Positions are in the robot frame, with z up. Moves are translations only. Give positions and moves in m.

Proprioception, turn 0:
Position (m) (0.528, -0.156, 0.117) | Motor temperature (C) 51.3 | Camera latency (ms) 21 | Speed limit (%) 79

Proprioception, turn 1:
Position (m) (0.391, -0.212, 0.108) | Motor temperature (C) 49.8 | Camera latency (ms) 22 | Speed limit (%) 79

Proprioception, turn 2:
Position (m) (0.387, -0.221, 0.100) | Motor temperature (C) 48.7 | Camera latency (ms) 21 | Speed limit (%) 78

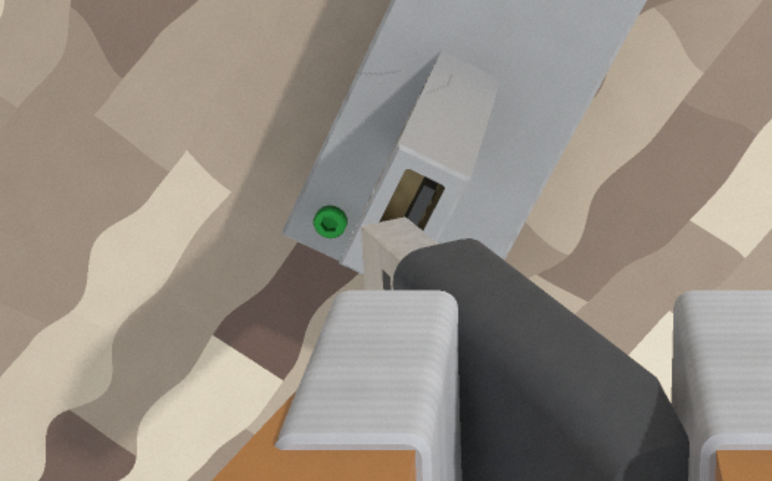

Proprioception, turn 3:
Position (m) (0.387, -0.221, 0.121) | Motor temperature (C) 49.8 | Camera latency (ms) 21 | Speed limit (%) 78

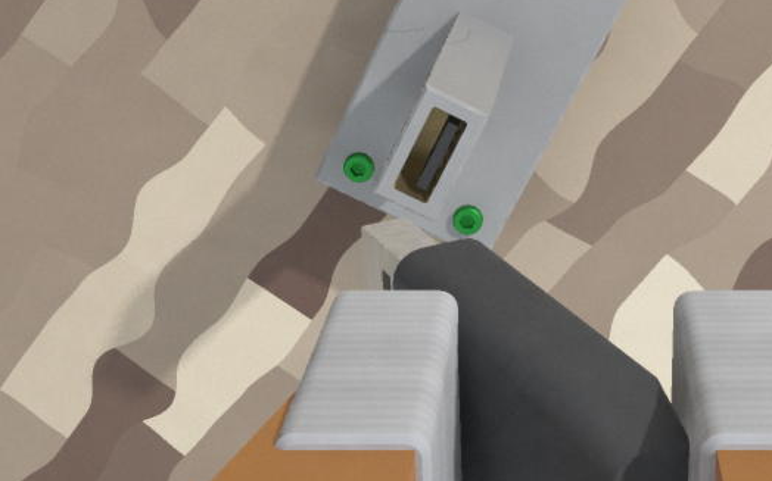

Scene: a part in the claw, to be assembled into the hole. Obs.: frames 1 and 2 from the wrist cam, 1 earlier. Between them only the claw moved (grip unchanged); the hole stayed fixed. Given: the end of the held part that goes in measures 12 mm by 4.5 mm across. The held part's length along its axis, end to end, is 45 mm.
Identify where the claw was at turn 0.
(0.528, -0.156, 0.117)
